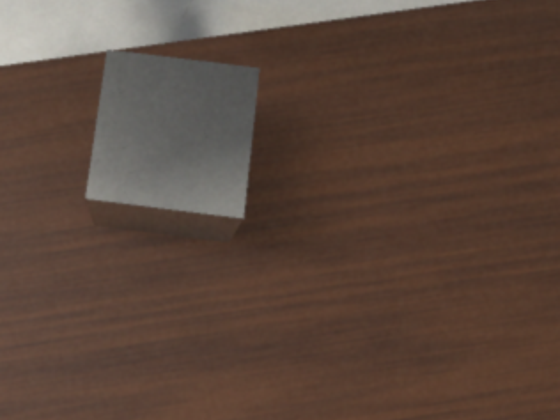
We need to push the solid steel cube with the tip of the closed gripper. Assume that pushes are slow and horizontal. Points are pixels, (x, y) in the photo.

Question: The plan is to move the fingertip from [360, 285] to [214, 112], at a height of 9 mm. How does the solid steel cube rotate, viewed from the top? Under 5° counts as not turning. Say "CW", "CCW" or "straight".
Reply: CCW
